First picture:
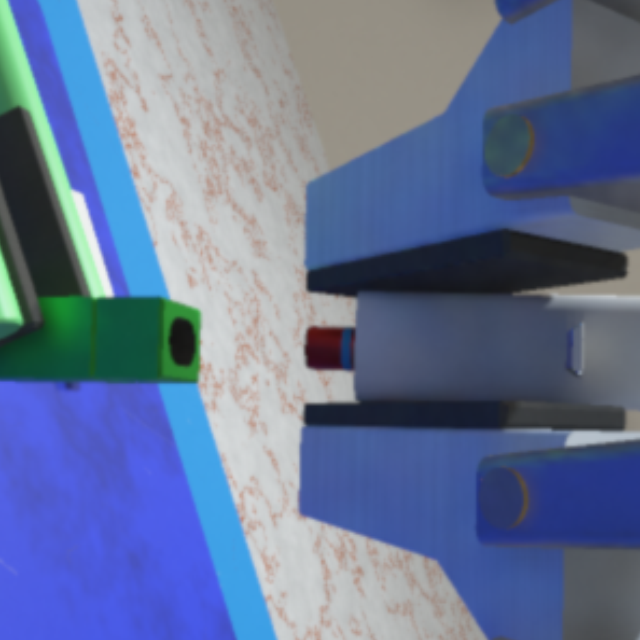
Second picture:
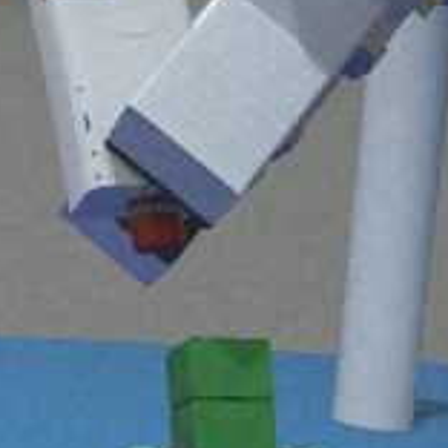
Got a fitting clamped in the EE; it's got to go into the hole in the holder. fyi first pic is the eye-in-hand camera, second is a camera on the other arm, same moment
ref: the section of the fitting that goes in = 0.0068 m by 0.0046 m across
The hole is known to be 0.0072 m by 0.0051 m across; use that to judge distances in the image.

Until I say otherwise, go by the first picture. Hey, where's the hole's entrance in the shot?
x=182, y=342
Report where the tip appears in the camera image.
x=309, y=348
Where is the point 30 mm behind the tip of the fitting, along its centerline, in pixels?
x=597, y=355
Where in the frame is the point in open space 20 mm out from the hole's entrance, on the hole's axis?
x=372, y=342
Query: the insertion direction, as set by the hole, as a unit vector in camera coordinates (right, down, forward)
[-0.97, -0.01, 0.23]
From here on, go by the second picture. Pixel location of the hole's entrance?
x=217, y=345
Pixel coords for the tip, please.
x=161, y=248
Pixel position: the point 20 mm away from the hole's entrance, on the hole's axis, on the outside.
x=203, y=188
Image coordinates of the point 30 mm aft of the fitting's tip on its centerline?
x=115, y=31
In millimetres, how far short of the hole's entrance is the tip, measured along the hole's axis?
11.9 mm
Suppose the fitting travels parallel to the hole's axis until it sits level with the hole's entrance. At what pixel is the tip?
x=168, y=343
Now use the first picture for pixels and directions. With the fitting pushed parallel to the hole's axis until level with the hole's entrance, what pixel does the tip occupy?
x=205, y=347
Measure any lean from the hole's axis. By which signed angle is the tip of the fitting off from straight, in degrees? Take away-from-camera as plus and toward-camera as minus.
-6°
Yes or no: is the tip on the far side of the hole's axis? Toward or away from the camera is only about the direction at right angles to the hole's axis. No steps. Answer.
Yes
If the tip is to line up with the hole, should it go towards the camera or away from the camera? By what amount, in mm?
Towards, 6.2 mm
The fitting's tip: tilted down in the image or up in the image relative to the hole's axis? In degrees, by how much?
Up, 1°
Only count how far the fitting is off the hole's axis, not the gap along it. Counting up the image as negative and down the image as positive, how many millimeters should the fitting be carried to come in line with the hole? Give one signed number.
-0.6 mm
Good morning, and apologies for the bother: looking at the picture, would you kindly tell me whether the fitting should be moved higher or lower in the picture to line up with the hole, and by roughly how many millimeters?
Higher, by 0.6 mm
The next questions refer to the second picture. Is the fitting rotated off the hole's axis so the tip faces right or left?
Right
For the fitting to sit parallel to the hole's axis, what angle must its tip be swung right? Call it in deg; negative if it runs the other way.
-6
